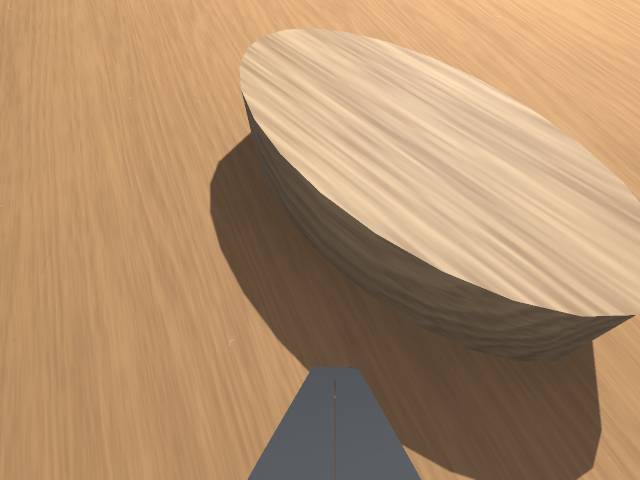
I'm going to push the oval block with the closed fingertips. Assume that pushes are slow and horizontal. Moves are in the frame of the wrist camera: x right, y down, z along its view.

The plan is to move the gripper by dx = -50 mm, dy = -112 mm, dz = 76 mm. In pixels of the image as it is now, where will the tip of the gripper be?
[235, 111]

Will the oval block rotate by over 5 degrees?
No

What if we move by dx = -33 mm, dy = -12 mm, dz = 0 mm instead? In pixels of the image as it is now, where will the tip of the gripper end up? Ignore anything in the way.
[234, 337]

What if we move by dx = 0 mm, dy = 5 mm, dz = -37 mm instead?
[341, 447]

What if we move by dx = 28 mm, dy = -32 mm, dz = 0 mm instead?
[418, 276]
